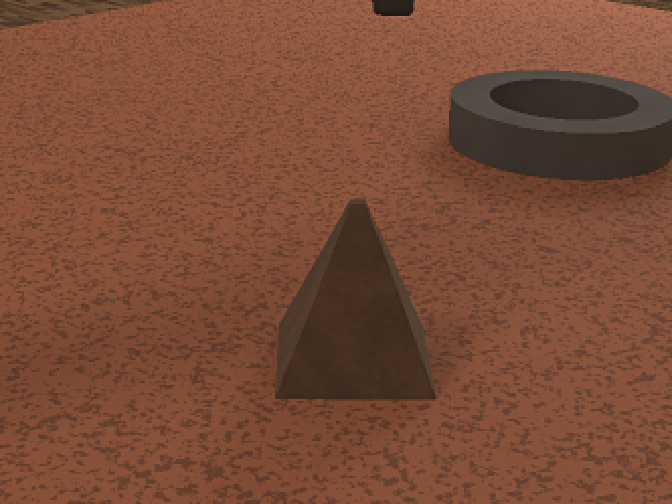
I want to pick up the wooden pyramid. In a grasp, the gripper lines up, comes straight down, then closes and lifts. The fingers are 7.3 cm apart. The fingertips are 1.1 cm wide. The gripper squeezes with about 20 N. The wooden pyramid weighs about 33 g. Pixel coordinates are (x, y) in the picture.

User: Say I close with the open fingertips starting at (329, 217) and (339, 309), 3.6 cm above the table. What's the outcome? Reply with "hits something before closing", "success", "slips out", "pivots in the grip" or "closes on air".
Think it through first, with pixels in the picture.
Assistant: Way in: clear.
The fingers overlap it by 2.1 cm from their tips.
Width at the pads: 2.1 cm
Once gripped, the pads press on it about 20° from head-on.
Weight: about 33 g
Center of mass: (354, 318), 0.6 cm horizontally from the middle of where it's gripped
The pads can hold that.
Answer: success
